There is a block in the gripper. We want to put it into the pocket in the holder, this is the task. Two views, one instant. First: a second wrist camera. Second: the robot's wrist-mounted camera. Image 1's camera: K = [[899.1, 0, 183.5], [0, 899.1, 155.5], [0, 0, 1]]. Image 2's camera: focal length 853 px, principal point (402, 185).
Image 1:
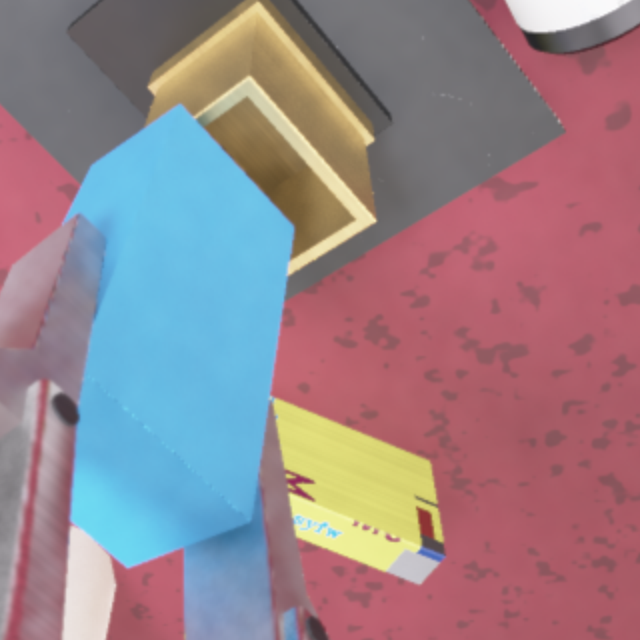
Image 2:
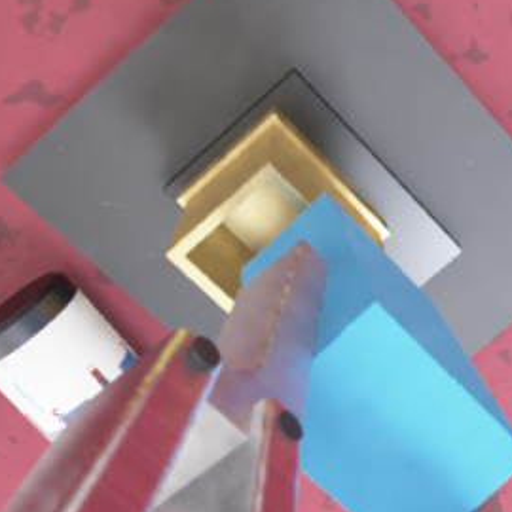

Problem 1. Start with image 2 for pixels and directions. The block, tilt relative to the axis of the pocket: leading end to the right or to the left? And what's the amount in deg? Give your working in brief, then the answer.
Leading end at (338, 284)
50 mm back along its center line: (368, 367)
If it were straight, that would be at (348, 387)
The difference has a component of 19.9 px to the right
At about 5.05 px/mm, that's 19.9 / 5.05 = 3.9 mm
Its rear end leans asin(3.9 / 50) = 4° that way, so its leading end points to the left
=> 4° left

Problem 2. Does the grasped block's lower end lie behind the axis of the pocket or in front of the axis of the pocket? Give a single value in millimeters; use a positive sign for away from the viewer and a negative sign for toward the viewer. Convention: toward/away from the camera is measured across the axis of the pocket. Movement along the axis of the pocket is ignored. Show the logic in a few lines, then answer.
Image 2: leading end at (338, 284), pocket at (282, 273)
Image 1: leading end at (192, 195), pocket at (254, 192)
Let g be the gap along the axis, d the offset away from image 2's camera, and s the offset to the right in image 2
s ≈ 14.3 mm
In image 2 it looks 2.1 mm out along the axis: 0.39 g + 0.92 d - 0.07 s = 2.1
In image 1 it looks 2.0 mm out along the axis: 0.51 g - 0.86 d + 0.02 s = 2.0
Solving: g = 5.3 mm, d = 1.1 mm
=> 1.1

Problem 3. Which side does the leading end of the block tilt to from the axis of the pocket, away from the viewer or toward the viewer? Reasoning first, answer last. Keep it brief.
If it were straight, the block would be seen about 24° from end-on
It's seen about 20° from end-on
Its rear end leans 24 - 20 = 4° toward the viewer, so its leading end points away from the viewer
=> Away

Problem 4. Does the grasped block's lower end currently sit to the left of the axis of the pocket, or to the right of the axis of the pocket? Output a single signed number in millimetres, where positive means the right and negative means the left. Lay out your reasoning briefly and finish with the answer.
Leading end at (338, 284), pocket at (282, 273)
Gap along the axis ≈ 5.5 mm
Pushed straight in, it lands at (337, 276)
Its miss has a component of 55.5 px to the right
Scale that way ≈ 3.89 px/mm
Offset = 55.5 / 3.89 = 14.3 mm
=> 14.3
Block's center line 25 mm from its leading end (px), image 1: (171, 264)
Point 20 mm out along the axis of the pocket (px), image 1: (251, 238)
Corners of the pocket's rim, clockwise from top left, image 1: (152, 164), (247, 95), (357, 219), (261, 279)
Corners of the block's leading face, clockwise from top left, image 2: (241, 268), (324, 191), (430, 299), (351, 373)
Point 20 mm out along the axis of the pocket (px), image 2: (280, 307)
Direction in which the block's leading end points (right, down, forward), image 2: [-0.19, -0.22, 0.96]
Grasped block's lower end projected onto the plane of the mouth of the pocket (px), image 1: (195, 184)
